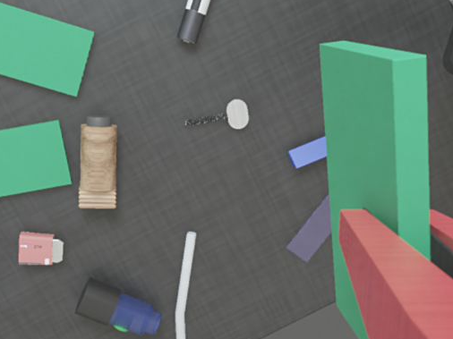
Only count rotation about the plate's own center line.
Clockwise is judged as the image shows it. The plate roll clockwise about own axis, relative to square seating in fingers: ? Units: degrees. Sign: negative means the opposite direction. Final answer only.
-7
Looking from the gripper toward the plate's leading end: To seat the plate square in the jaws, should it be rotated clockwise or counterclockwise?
Clockwise
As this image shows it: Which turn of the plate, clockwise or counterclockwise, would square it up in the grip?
Clockwise
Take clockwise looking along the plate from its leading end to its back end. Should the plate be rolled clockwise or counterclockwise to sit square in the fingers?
Counterclockwise
